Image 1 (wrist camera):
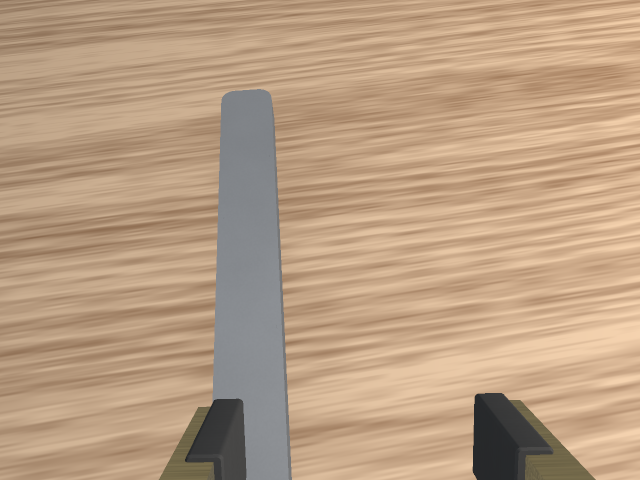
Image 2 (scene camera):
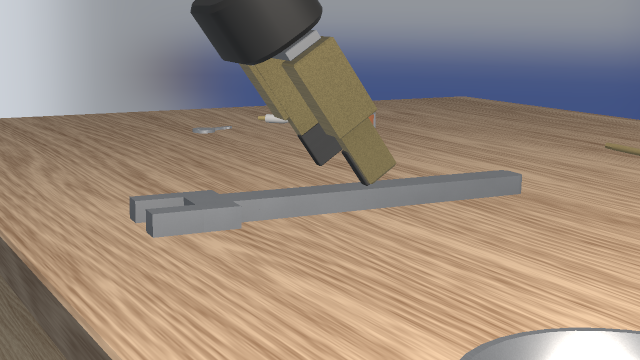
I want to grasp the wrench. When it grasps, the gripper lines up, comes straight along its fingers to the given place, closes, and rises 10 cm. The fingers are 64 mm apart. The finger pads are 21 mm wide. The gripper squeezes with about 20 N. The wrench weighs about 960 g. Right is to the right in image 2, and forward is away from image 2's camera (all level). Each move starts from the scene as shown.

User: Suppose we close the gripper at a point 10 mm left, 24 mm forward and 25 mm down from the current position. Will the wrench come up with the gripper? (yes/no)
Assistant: yes

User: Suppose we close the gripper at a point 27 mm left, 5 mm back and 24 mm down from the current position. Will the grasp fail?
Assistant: Yes.

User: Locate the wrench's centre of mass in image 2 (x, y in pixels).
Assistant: [330, 198]

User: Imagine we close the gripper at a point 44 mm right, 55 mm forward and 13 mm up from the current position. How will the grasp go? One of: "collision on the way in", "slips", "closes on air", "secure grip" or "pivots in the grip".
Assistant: closes on air

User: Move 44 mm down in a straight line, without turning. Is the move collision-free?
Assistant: No

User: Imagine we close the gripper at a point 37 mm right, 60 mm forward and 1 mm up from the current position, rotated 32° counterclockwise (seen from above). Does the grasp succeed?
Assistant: No.

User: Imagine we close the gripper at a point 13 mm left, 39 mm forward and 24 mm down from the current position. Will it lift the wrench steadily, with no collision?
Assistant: Yes.

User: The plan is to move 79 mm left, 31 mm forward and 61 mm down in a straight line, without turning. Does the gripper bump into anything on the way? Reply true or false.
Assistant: true

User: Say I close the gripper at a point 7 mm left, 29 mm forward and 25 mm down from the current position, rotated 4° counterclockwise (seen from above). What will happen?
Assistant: It's held firmly, and lifts cleanly.

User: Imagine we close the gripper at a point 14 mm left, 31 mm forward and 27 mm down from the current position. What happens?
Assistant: It's held firmly, and lifts cleanly.
